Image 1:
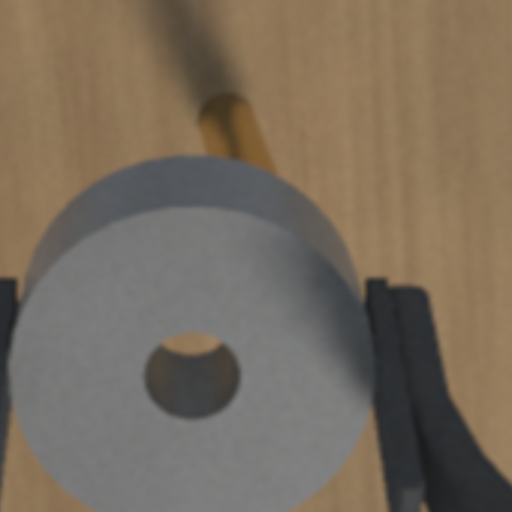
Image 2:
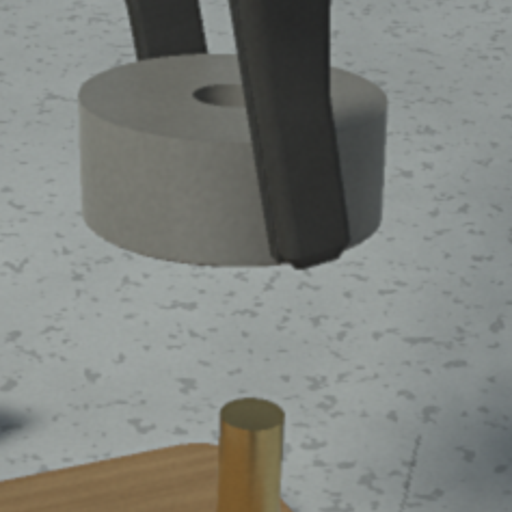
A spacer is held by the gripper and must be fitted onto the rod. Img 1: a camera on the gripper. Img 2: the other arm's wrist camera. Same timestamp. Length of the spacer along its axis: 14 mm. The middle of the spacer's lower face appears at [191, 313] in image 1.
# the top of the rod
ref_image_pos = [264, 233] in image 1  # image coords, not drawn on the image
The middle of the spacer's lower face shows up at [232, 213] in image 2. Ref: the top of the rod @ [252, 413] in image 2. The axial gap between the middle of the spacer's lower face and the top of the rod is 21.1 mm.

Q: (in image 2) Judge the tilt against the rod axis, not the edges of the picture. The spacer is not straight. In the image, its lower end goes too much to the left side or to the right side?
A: right

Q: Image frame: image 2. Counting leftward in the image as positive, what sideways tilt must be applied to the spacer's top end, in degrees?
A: -2°
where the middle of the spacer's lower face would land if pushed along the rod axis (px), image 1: [173, 232]
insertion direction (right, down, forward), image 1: [-0.09, -0.32, 0.94]
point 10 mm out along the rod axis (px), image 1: [276, 269]
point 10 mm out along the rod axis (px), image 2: [255, 339]
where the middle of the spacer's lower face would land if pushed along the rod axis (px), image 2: [226, 372]

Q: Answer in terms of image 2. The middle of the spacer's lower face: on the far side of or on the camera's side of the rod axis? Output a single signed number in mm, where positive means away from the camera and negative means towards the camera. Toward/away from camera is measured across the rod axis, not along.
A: 9.9

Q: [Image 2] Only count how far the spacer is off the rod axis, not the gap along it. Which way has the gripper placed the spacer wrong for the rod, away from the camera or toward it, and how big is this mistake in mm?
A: Away from the camera, 9.9 mm.

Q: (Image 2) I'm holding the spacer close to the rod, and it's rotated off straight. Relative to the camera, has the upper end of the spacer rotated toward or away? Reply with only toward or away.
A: away

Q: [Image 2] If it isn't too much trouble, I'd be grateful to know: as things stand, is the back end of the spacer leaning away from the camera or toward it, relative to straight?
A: Away
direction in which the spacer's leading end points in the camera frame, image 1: [0.00, -0.32, 0.95]
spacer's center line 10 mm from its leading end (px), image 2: [233, 130]
